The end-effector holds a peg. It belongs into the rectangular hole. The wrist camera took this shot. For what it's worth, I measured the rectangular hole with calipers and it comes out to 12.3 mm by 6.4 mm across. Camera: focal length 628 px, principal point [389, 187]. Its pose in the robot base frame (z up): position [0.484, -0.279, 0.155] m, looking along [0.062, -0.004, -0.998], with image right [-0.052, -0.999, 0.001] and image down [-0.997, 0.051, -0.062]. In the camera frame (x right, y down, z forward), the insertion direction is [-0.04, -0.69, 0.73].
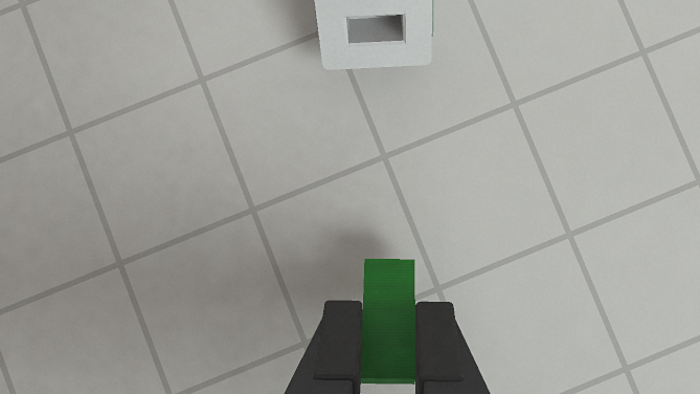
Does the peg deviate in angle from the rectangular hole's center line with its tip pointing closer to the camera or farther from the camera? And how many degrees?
18 deg closer
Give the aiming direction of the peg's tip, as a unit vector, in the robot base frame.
[0.90, -0.06, -0.42]
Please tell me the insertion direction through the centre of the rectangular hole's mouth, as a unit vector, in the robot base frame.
[0.73, 0.00, -0.68]
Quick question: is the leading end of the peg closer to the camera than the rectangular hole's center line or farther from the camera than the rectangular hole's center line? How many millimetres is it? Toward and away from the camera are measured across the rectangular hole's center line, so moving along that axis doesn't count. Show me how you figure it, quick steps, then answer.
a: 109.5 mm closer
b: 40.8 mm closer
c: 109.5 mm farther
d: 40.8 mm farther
Tip at [389, 263], rectangular hole at [375, 30]
Gap along the axis ≈ 32.2 mm
Pushed straight in, it lands at [384, 168]
Its miss has a component of 137.5 px farther from the camera
Scale that way ≈ 3.37 px/mm
Offset = 137.5 / 3.37 = 40.8 mm
So: d
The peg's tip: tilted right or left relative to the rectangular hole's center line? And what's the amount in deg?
3 deg right
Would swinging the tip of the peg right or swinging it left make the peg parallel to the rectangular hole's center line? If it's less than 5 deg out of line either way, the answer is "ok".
ok
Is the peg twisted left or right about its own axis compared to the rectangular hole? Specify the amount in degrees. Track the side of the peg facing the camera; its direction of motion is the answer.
2 deg right
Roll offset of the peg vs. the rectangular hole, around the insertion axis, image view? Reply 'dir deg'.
cw 2
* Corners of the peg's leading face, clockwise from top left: [364, 258], [414, 259], [413, 267], [365, 267]
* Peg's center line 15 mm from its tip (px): [388, 328]
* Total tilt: 18 deg
